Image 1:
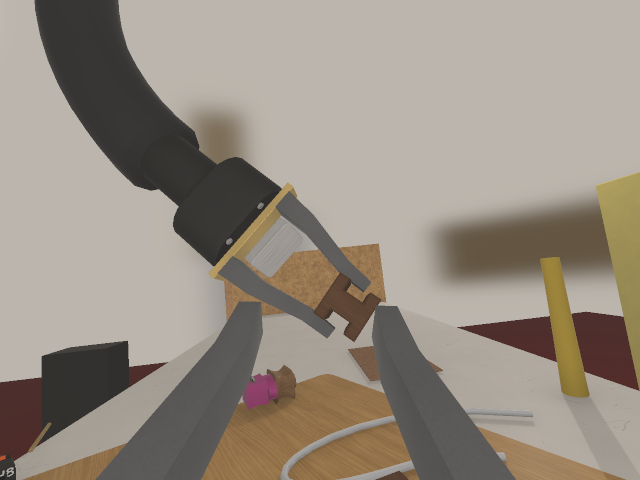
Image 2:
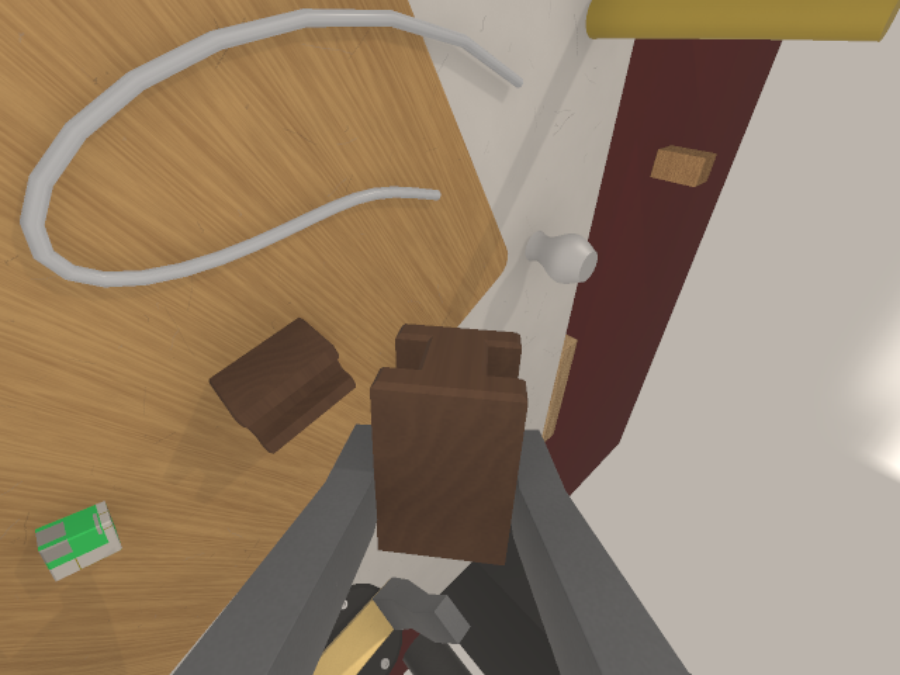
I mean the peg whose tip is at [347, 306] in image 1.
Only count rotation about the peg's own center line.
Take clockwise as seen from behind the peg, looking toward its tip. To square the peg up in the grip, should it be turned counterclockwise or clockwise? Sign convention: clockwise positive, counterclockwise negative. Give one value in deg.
-5

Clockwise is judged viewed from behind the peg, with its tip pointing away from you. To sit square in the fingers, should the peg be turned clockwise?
no
